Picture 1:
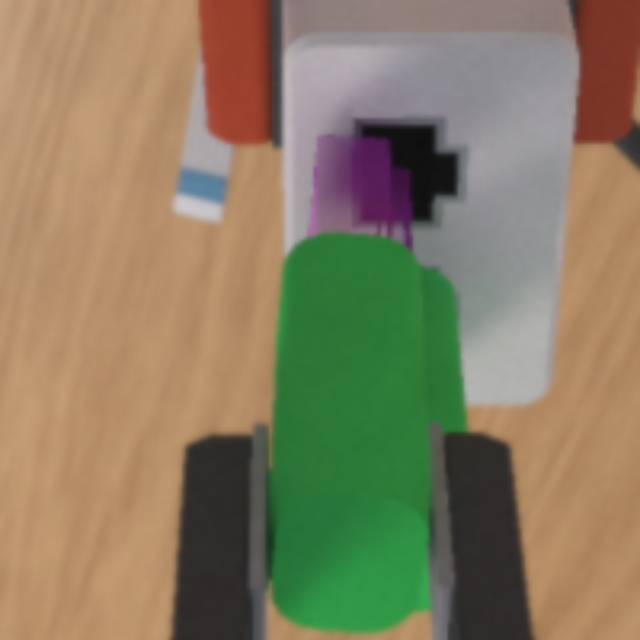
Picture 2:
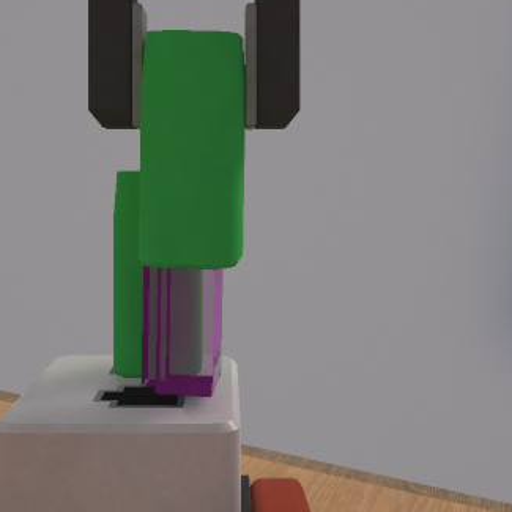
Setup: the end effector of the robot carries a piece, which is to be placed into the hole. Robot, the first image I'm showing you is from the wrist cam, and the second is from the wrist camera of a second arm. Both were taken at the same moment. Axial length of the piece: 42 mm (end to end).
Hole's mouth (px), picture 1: (398, 174)
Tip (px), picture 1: (347, 184)
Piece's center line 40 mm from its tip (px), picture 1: (348, 540)
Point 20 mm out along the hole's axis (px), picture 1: (408, 335)
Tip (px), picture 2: (189, 385)
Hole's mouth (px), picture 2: (149, 396)
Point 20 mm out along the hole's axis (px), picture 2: (149, 230)
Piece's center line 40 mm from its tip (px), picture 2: (195, 54)
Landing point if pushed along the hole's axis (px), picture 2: (189, 395)
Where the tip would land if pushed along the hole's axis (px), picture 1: (347, 175)

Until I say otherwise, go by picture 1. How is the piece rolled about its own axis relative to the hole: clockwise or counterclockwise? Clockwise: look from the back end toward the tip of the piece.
Clockwise

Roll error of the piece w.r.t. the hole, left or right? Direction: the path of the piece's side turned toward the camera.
Right

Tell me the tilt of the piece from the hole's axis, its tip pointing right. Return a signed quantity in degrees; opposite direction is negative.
1

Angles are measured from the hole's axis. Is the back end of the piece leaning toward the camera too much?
Yes

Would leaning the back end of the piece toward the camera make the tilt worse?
Yes
